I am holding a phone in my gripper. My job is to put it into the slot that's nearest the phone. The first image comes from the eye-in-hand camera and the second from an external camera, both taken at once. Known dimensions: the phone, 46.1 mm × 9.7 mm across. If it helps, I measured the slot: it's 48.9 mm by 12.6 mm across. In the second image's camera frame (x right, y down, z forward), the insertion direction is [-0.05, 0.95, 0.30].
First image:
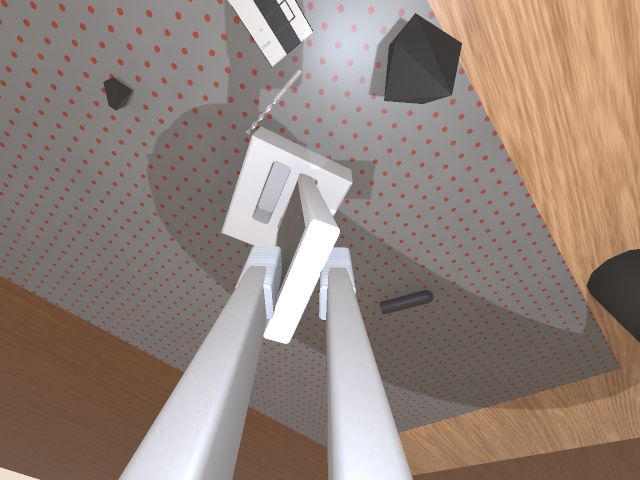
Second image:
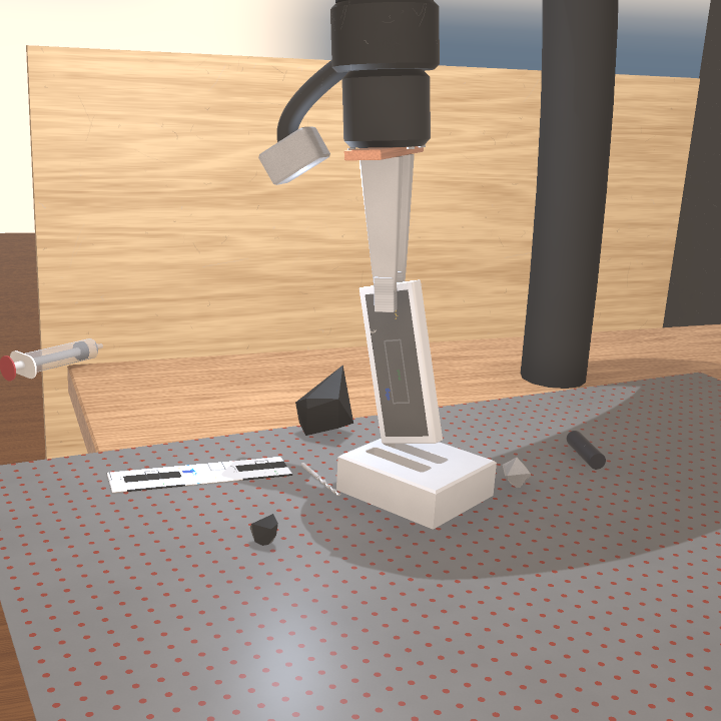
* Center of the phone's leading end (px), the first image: [294, 206]
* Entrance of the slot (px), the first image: [296, 206]
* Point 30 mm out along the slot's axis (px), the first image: [290, 228]
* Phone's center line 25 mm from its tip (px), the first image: [295, 216]
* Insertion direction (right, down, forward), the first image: [0.05, -0.57, 0.82]
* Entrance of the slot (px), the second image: [415, 451]
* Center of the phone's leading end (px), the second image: [411, 441]
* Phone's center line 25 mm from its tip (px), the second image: [406, 406]
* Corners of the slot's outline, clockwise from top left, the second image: [381, 443], [392, 439], [449, 459], [439, 464]
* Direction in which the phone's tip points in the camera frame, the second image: [0.14, 0.98, 0.10]
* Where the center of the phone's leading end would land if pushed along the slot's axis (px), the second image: [411, 450]
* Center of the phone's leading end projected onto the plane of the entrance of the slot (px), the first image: [295, 202]
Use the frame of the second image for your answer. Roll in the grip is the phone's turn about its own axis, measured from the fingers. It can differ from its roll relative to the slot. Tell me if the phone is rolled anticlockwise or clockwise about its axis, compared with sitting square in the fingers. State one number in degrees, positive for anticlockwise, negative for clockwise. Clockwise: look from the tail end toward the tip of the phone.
-22
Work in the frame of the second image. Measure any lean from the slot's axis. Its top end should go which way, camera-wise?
Toward the camera.
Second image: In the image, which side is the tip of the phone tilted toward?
Right
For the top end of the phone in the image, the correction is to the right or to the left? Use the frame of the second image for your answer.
right
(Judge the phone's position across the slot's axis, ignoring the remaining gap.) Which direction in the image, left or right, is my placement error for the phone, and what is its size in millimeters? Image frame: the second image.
Left, 3.0 mm
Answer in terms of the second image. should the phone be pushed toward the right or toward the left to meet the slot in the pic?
toward the right
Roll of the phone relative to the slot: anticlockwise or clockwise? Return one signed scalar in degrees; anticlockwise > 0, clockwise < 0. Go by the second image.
2
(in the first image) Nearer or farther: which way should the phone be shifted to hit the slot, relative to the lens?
Farther
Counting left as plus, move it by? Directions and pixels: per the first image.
-1.1 mm
